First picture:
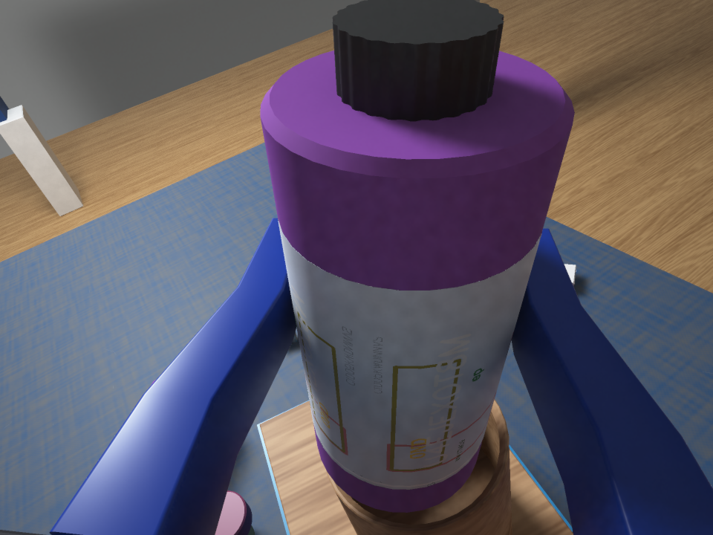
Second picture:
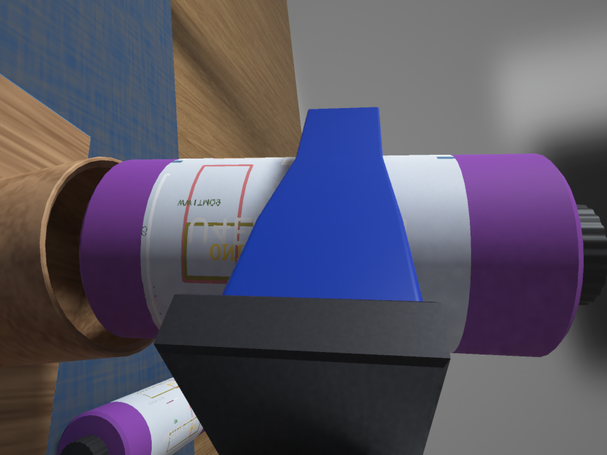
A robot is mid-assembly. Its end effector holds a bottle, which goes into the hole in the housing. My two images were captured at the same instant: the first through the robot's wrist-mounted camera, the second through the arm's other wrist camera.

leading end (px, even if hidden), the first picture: (396,431)
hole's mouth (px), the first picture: (412,434)
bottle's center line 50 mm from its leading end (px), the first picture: (401,341)
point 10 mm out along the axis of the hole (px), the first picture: (408,419)
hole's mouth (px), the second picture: (126,254)
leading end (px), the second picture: (133,247)
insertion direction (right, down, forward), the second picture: [-0.96, 0.15, 0.24]
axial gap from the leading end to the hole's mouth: 6.9 mm
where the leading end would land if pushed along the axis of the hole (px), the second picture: (115,250)
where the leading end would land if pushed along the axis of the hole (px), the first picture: (399,441)
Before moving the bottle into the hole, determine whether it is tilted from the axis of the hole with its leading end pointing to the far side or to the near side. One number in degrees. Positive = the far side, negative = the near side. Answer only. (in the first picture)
4.6
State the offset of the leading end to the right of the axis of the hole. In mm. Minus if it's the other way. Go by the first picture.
-5.1
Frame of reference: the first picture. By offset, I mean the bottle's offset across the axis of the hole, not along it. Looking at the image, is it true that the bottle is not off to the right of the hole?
Yes
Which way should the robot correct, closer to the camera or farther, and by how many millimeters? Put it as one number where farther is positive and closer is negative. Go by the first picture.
+1.3 mm
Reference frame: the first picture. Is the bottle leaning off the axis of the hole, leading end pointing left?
yes
